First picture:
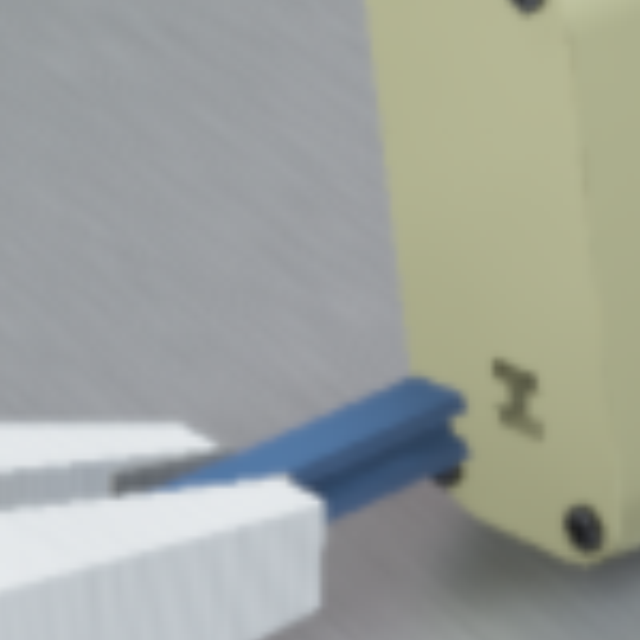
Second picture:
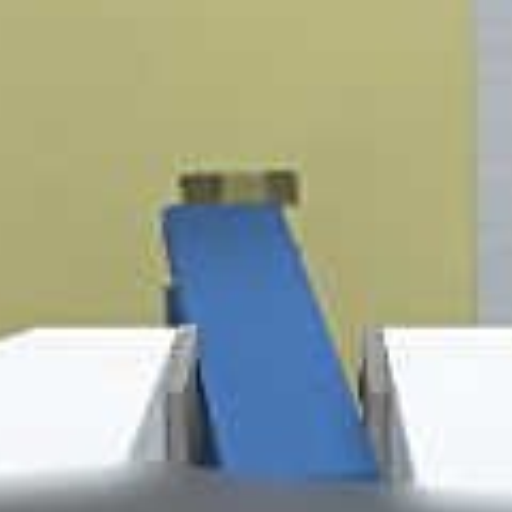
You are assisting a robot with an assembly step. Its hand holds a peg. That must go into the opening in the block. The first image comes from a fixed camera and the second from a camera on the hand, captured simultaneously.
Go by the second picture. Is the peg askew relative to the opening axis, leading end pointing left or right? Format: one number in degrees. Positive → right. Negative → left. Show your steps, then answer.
Leading end at (221, 260)
30 mm back along its center line: (272, 435)
If it were straight, that would be at (205, 456)
The difference has a component of 64.8 px right
At about 19.13 px/mm, that's 64.8 / 19.13 = 3.4 mm
Its rear end leans asin(3.4 / 30) = 7° that way, so its leading end points left
So: -7
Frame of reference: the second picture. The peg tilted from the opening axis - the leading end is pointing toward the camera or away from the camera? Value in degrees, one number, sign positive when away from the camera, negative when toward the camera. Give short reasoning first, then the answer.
Leading end at (221, 260)
30 mm back along its center line: (272, 435)
If it were straight, that would be at (205, 456)
The difference has a component of 23.9 px toward the camera
At about 17.5 px/mm, that's 23.9 / 17.5 = 1.4 mm
Its rear end leans asin(1.4 / 30) = 3° that way, so its leading end points away from the camera
So: 3
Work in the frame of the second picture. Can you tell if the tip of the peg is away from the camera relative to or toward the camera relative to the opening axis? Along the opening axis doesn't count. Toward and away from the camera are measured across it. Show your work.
The second picture: leading end at (221, 260), opening at (240, 228)
The first picture: leading end at (442, 416), opening at (518, 399)
Let g be the gap along the axis, d the offset away from the second picture's camera, and s the offset to the right in the second picture
s ≈ -1.1 mm
In the second picture it looks 2.1 mm out along the axis: 0.33 g + 0.94 d + 0.01 s = 2.1
In the first picture it looks 7.8 mm out along the axis: 0.85 g + 0.3 d - 0.43 s = 7.8
Solving: g = 8.9 mm, d = -0.9 mm
So: Toward
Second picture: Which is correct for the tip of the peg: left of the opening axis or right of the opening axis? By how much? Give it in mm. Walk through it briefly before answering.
Leading end at (221, 260), opening at (240, 228)
Gap along the axis ≈ 8.9 mm
Pushed straight in, it lands at (225, 213)
Its miss has a component of 16.0 px left
Scale that way ≈ 15.19 px/mm
Offset = 16.0 / 15.19 = 1.1 mm
So: Left, 1.1 mm
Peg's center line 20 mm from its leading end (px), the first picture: (297, 481)
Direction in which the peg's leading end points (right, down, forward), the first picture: [0.76, -0.32, 0.57]
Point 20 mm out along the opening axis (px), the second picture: (233, 340)
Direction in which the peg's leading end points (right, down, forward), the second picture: [-0.12, -0.32, 0.94]
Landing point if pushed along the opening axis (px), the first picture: (511, 388)
